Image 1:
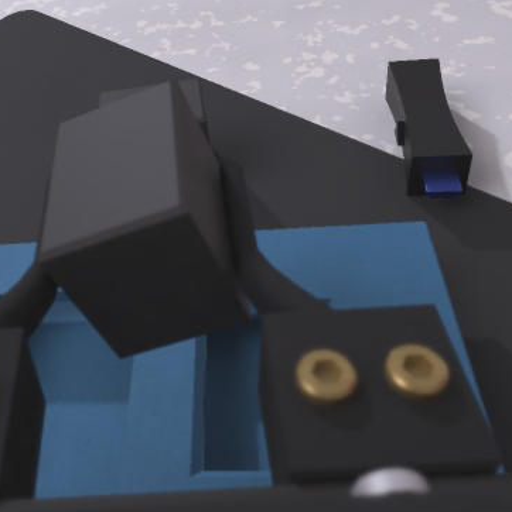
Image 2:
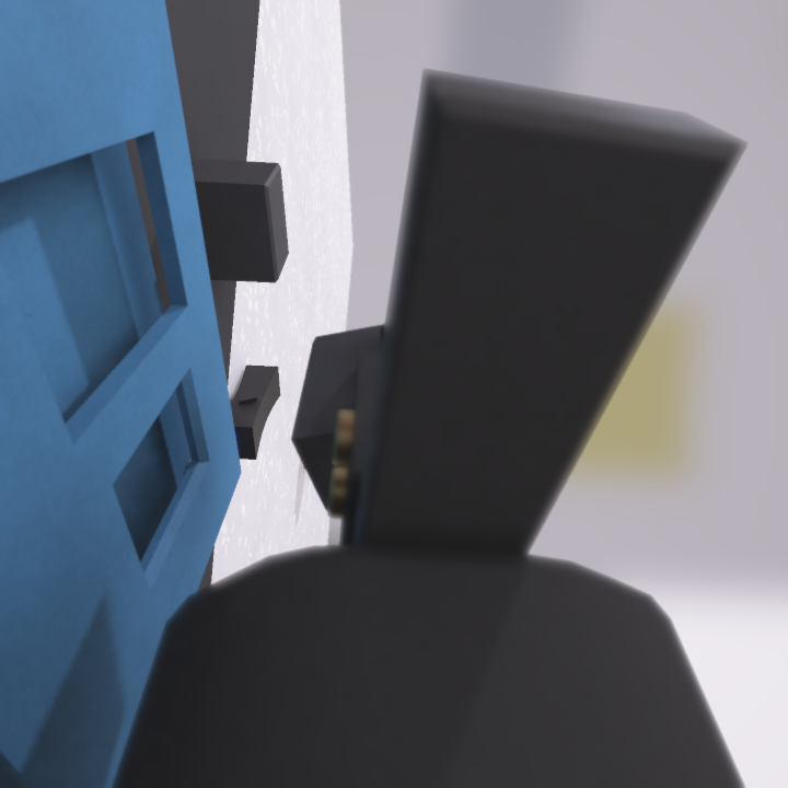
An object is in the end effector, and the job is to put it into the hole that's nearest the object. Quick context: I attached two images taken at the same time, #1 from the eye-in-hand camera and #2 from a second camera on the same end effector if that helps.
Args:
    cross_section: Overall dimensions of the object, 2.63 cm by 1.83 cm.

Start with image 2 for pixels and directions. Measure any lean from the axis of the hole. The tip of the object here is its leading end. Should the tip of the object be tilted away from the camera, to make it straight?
No

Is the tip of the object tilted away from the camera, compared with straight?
Yes

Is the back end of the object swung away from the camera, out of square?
No

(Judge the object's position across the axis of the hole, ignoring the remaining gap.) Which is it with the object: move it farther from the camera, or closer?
Move it farther from the camera, 5.7 mm.

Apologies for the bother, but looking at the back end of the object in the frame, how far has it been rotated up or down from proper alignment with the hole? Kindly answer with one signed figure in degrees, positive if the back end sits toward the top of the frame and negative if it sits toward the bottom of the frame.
+10°

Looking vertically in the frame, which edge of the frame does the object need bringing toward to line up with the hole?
The bottom edge

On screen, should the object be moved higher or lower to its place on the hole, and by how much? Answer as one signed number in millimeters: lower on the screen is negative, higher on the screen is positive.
-9.6 mm

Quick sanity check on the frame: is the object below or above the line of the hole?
Above
